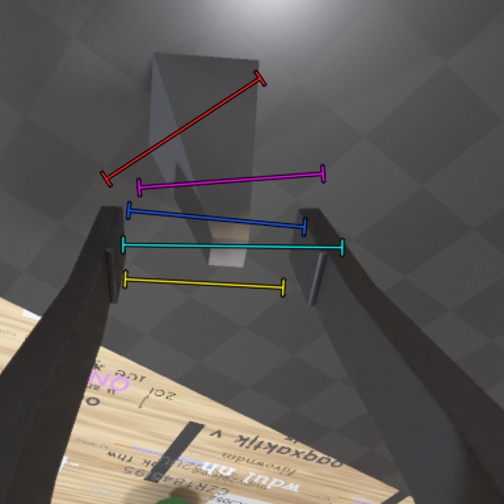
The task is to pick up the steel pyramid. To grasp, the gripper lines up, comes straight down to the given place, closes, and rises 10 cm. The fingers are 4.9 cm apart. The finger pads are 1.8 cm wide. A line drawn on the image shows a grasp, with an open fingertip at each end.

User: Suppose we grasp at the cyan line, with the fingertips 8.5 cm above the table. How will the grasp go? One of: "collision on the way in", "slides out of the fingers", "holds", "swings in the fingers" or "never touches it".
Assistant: holds
